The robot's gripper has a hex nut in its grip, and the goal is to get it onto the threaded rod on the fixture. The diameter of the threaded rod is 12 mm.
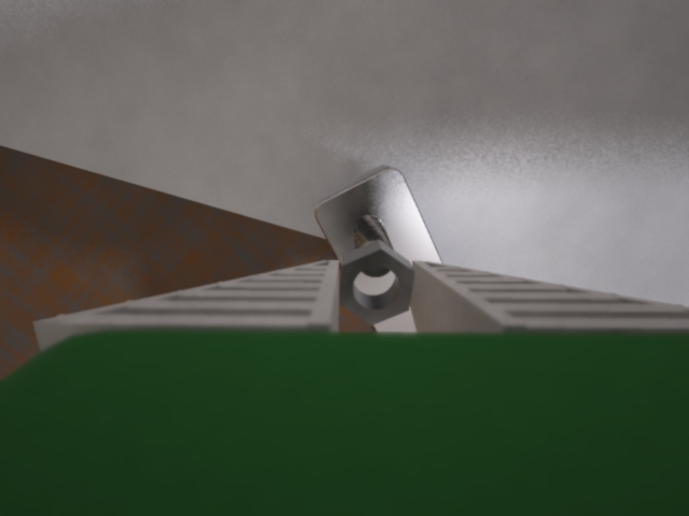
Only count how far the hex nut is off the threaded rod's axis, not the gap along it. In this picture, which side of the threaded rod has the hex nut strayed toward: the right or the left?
It has strayed toward the left.
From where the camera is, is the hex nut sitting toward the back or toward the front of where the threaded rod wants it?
back
